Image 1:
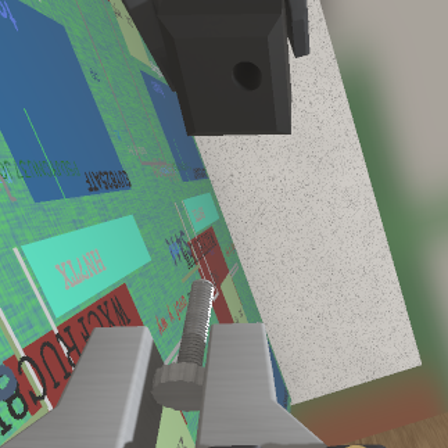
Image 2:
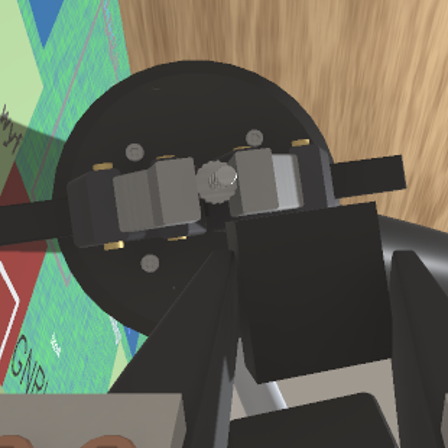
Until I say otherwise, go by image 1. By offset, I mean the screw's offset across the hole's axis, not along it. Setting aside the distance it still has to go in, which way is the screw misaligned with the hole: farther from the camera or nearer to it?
Farther

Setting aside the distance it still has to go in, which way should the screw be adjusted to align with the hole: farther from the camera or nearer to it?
Nearer

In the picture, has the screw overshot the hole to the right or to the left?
It has overshot to the left.
